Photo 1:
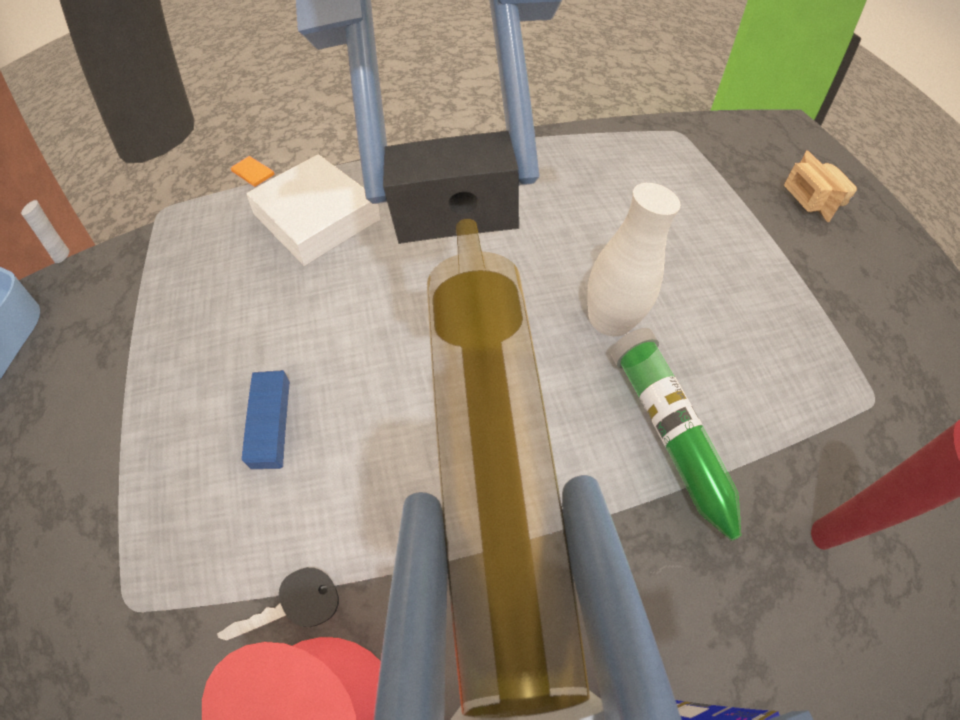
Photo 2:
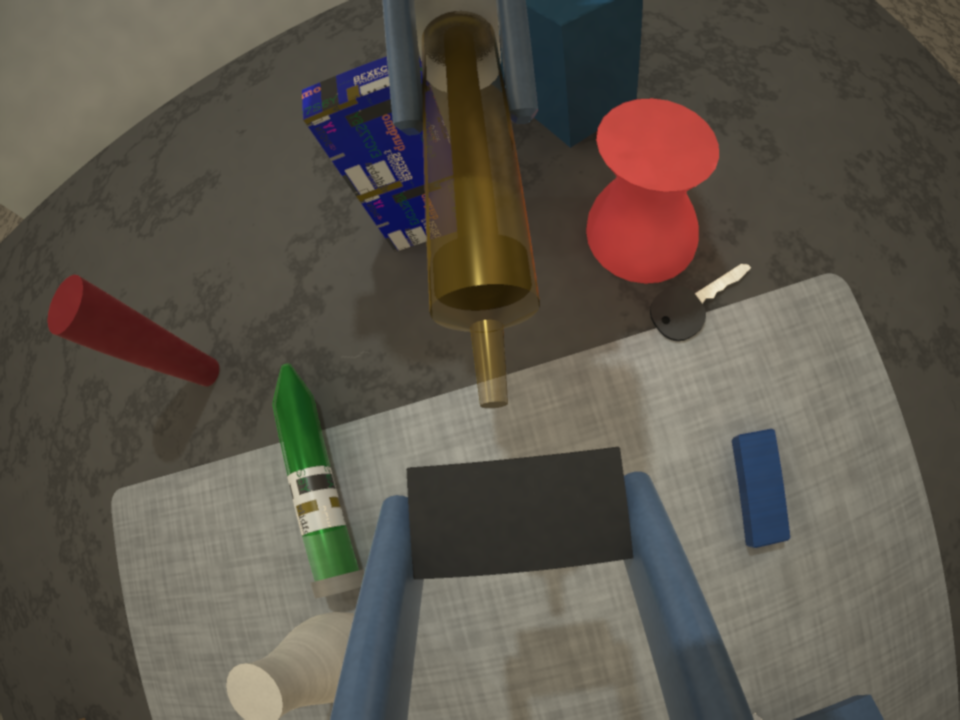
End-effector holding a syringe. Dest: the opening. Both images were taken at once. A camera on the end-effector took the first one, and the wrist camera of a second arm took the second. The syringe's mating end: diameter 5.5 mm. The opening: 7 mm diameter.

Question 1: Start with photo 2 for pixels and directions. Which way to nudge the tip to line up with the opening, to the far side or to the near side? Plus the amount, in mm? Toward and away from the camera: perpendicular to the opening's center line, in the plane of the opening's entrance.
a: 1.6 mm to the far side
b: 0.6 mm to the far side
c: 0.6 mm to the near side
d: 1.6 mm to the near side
a

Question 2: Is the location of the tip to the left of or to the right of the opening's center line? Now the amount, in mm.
Left, 0.1 mm
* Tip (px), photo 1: (466, 226)
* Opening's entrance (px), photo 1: (463, 202)
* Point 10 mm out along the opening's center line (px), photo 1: (466, 232)
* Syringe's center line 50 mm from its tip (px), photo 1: (493, 443)
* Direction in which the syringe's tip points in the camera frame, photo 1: [-0.10, -0.85, 0.51]
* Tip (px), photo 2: (494, 405)
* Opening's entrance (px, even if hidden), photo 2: (500, 466)
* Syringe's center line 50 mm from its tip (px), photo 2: (470, 158)
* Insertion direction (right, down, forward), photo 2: [0.08, 0.94, -0.33]
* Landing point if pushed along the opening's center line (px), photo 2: (499, 465)
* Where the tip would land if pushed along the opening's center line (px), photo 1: (462, 197)
